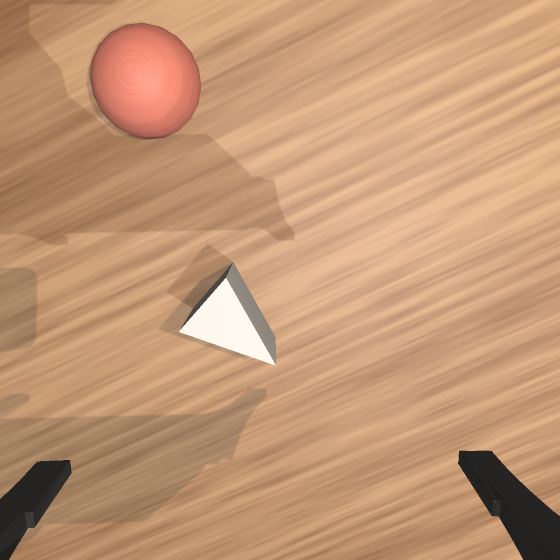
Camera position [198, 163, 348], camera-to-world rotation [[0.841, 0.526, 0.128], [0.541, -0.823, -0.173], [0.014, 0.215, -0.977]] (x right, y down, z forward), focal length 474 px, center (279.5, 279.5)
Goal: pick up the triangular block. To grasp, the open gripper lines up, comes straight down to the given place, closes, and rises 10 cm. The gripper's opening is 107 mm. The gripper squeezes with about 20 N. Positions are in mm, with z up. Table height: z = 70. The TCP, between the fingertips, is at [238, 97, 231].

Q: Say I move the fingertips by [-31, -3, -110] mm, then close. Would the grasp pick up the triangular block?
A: No.

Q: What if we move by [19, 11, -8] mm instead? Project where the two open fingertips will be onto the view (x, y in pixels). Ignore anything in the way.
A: [158, 453] and [520, 444]
